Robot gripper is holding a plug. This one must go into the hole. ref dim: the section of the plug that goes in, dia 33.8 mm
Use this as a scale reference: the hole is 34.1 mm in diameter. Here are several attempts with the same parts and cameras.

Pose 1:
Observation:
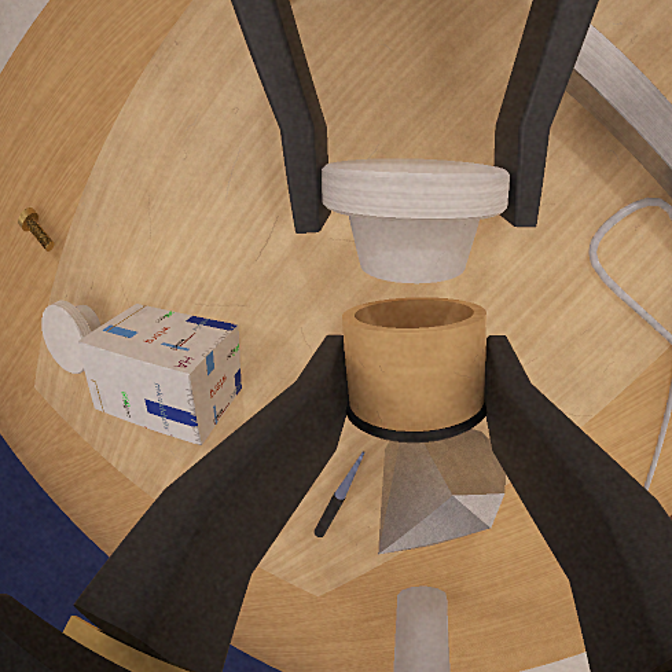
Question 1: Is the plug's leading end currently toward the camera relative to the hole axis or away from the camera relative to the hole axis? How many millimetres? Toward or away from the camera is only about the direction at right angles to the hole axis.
3.3 mm toward
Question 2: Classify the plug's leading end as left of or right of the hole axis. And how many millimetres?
0.0 mm
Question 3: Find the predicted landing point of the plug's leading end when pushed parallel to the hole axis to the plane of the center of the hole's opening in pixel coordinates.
(414, 314)
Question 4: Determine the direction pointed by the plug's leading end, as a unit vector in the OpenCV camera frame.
[-0.04, 0.91, 0.41]

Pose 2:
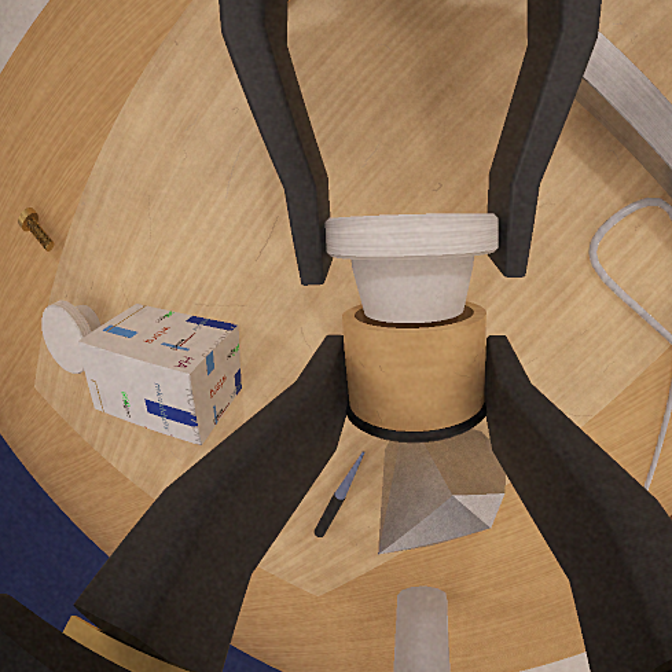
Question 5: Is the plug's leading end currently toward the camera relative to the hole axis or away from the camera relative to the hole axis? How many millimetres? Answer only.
0.0 mm
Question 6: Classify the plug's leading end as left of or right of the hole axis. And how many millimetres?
0.0 mm
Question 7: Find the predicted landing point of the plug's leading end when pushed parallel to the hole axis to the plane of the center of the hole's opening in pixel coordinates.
(414, 311)
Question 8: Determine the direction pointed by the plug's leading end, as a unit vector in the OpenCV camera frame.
[0.02, 0.98, 0.21]

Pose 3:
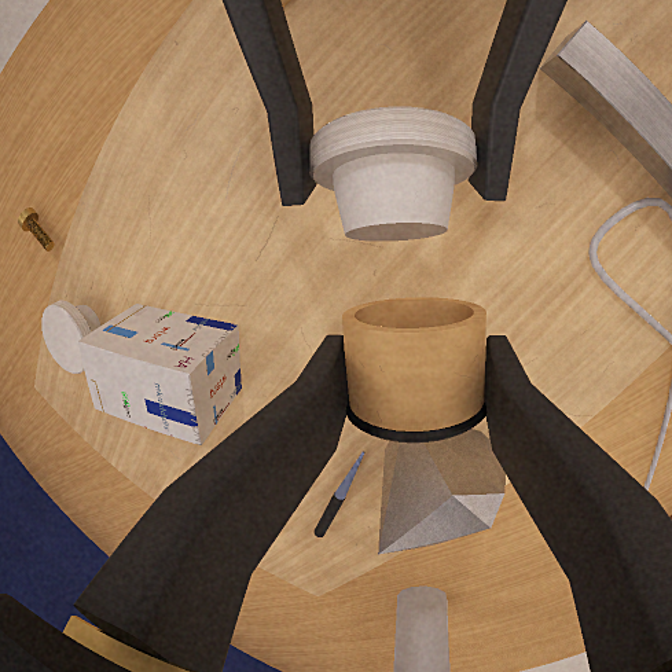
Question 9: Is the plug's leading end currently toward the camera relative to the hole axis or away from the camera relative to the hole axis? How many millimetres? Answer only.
0.4 mm toward
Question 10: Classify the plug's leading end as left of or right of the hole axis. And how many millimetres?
4.3 mm left
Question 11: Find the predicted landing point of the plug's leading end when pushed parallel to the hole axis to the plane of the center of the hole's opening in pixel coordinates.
(398, 312)
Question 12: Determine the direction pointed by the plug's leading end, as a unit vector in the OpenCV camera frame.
[0.06, 1.00, 0.00]

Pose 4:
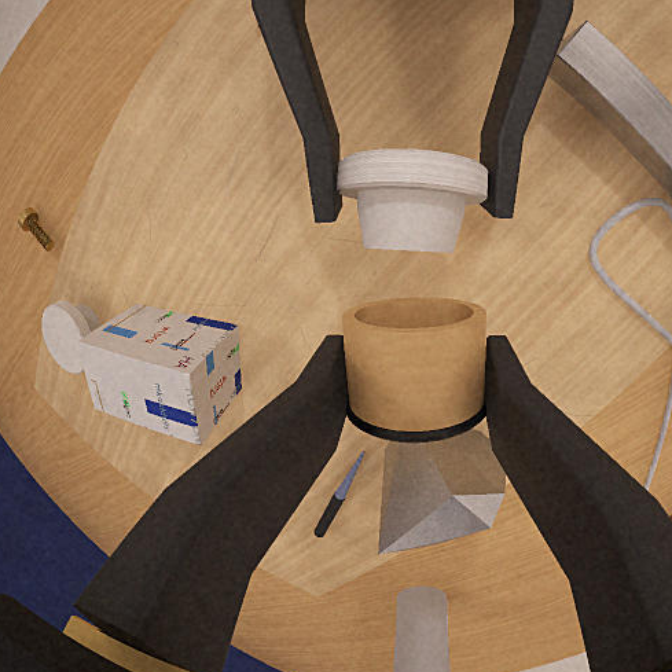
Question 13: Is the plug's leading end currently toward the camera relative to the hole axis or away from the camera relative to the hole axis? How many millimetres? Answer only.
15.0 mm away
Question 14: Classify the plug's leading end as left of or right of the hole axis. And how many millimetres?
1.1 mm left
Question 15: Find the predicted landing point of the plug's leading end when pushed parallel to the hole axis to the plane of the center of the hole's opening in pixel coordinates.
(410, 301)
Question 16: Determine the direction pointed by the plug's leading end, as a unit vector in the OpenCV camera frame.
[-0.06, 0.99, 0.13]

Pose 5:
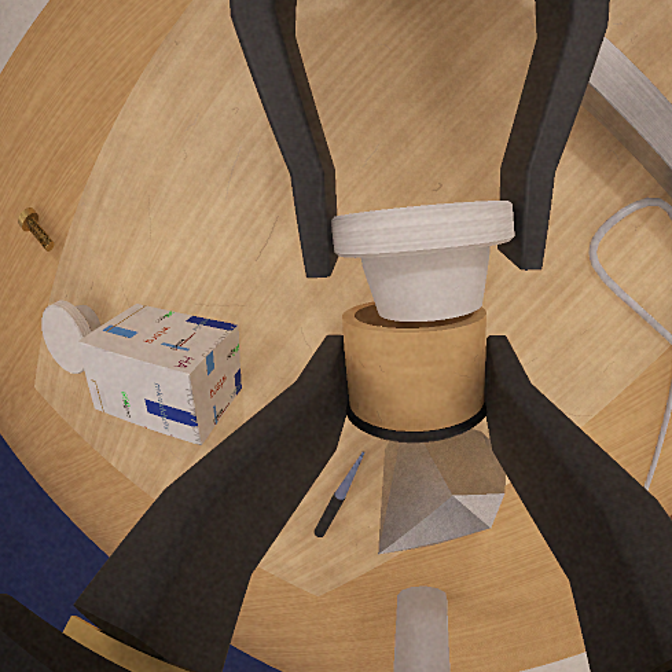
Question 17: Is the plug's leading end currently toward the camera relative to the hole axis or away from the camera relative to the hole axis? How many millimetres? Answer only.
5.1 mm toward
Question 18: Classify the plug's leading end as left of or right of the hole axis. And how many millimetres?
4.6 mm right
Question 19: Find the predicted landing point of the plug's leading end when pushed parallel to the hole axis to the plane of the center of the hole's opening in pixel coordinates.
(430, 315)
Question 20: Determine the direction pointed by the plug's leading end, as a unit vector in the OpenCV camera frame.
[0.09, 0.97, 0.22]

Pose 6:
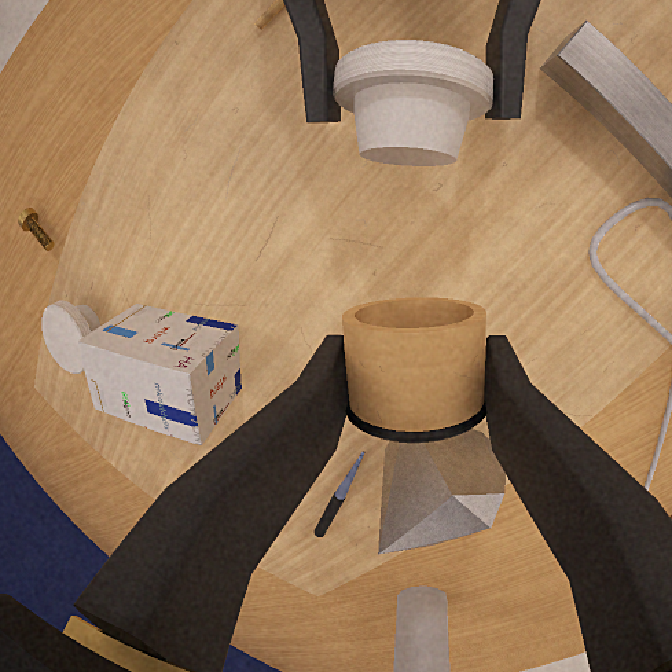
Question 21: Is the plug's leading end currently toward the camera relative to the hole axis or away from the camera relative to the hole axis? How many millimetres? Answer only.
6.3 mm away
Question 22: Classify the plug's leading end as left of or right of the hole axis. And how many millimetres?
0.7 mm left
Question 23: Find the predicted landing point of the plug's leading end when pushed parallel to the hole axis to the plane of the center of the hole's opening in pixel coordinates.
(411, 307)
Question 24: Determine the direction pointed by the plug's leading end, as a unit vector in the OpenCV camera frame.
[-0.06, 0.98, 0.16]

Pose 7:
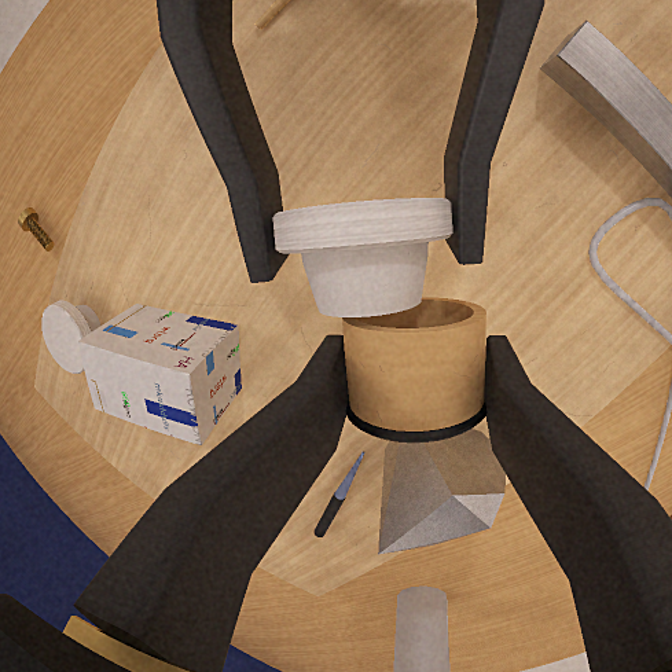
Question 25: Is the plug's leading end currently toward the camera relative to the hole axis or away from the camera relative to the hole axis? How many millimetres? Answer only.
3.5 mm toward
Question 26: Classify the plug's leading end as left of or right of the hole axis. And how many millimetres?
12.3 mm left
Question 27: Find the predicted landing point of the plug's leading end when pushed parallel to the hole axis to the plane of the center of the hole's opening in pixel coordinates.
(370, 316)
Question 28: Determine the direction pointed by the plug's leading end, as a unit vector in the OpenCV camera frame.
[0.06, 0.98, 0.21]

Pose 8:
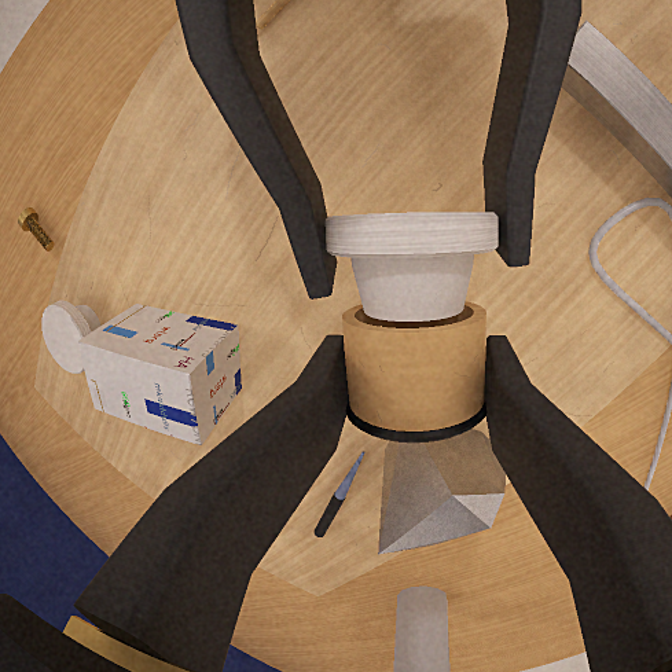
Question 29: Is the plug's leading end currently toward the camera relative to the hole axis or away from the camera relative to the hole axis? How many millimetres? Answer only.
0.0 mm
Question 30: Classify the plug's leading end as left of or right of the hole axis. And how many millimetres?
0.1 mm left
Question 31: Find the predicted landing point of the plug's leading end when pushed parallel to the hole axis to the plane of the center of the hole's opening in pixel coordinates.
(413, 311)
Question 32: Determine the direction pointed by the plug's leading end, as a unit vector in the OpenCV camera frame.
[0.02, 0.98, 0.21]
